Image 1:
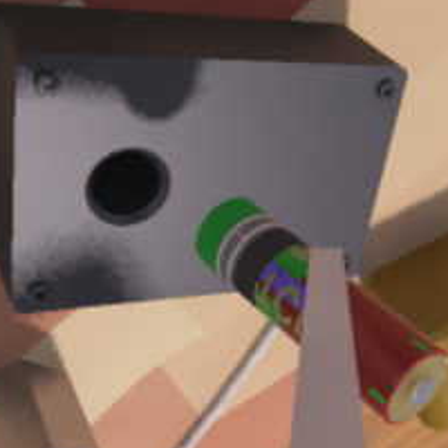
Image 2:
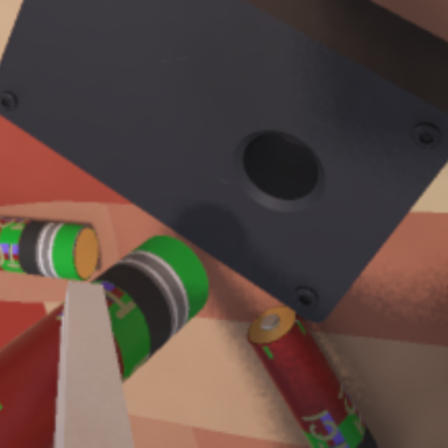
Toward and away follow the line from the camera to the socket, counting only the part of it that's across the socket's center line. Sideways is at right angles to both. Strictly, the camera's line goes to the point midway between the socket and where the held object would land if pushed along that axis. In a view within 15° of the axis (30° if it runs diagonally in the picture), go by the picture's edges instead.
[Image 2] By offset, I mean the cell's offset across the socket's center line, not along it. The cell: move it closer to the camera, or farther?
Closer
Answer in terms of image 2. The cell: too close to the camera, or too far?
Too far
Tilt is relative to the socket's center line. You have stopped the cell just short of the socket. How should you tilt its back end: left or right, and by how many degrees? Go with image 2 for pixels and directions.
Right, 14°
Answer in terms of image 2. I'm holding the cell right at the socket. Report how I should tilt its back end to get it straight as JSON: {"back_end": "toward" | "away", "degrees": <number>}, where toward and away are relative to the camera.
{"back_end": "away", "degrees": 3}
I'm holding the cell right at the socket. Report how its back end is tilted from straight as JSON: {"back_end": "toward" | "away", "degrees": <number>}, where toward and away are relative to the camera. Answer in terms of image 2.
{"back_end": "toward", "degrees": 3}
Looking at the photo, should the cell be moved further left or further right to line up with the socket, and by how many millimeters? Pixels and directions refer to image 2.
Further right, 8.4 mm
